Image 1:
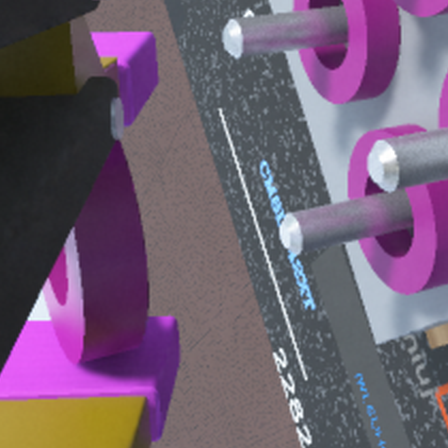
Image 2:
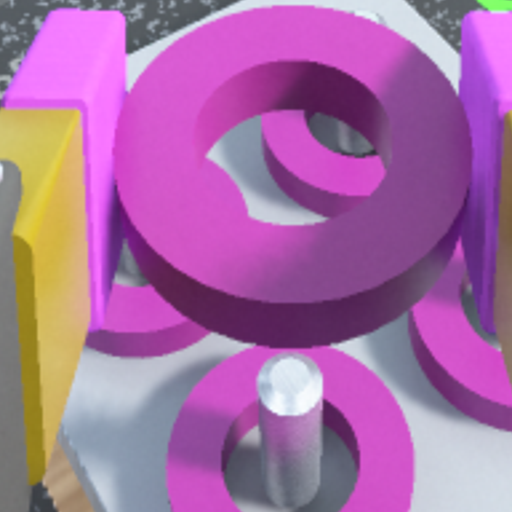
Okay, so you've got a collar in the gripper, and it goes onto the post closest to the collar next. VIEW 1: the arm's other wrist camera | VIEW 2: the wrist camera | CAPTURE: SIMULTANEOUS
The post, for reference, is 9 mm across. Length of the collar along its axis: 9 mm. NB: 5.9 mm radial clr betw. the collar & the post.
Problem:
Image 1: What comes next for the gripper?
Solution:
It's lined up and straight, so push it straight on.
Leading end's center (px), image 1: (110, 222)
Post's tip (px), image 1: (375, 167)
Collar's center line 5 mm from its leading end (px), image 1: (76, 229)
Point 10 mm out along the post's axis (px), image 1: (323, 178)
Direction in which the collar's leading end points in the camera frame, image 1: [0.90, -0.15, 0.42]
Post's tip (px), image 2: (289, 376)
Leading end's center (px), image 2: (292, 186)
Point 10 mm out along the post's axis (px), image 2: (289, 340)
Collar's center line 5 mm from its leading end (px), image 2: (292, 159)
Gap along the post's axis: 46.1 mm
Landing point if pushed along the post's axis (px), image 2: (293, 386)
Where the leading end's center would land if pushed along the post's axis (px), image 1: (379, 166)
